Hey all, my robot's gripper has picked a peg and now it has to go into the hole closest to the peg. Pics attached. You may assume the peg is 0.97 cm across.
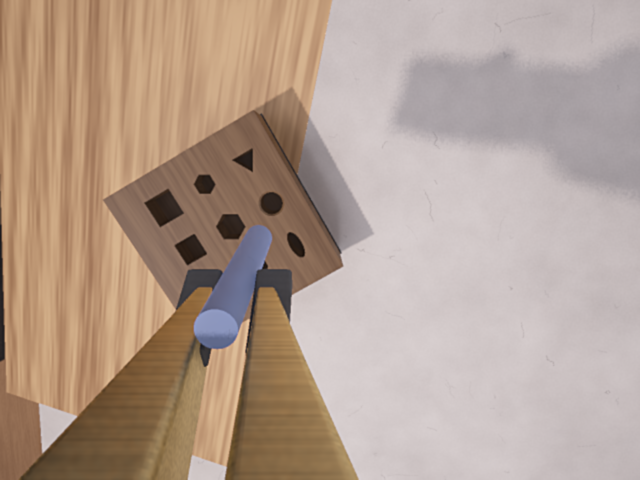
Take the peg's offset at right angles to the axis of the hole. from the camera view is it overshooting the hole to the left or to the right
to the right
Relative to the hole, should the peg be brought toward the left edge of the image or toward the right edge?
It should be brought toward the left edge.
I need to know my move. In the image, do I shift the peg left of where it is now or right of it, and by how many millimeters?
Left of it, 2.7 mm
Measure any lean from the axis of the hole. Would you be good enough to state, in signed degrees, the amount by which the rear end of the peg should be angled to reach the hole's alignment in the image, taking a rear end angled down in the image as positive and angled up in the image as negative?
-6°
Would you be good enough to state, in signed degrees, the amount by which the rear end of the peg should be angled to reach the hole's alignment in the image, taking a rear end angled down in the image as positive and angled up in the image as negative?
-6°
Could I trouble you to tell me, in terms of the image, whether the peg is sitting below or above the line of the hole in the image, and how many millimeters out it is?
Below, 3.9 mm
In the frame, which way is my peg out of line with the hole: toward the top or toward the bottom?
bottom
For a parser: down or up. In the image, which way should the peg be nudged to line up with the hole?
up
